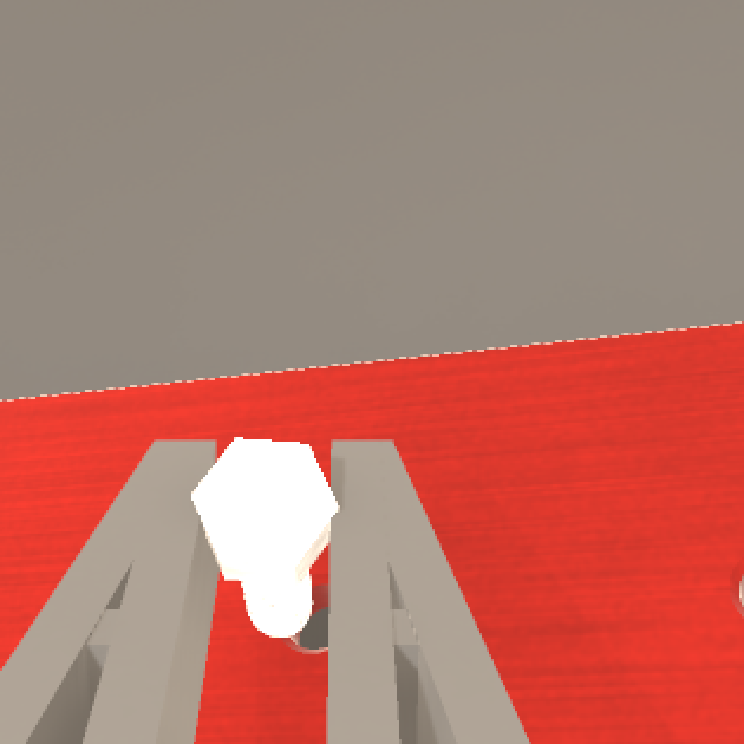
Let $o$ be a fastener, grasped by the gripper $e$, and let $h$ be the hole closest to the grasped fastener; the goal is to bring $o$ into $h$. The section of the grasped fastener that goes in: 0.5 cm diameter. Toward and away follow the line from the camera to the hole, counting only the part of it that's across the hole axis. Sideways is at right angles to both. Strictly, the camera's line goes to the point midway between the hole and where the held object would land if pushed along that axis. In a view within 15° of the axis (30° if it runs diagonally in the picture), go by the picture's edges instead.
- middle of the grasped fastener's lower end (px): (280, 605)

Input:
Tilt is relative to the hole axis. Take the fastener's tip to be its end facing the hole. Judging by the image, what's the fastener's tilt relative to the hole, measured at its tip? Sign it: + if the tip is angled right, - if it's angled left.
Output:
-7°

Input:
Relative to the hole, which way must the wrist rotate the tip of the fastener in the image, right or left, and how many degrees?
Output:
Right, 7 degrees
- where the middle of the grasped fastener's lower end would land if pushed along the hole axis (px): (296, 630)

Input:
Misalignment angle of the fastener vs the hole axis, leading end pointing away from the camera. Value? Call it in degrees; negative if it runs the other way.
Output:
20

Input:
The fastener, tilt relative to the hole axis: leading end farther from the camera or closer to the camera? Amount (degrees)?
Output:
20 degrees farther
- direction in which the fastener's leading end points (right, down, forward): [0.00, 0.46, 0.89]
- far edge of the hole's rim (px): (300, 587)
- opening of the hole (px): (316, 612)
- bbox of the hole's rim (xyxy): [283, 581, 350, 645]

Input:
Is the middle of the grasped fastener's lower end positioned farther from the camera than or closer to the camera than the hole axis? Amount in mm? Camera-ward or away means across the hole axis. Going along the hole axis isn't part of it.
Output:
0.3 mm closer

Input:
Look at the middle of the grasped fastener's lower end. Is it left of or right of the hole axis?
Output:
left

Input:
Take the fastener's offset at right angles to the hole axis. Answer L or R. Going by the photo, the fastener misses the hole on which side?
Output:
L
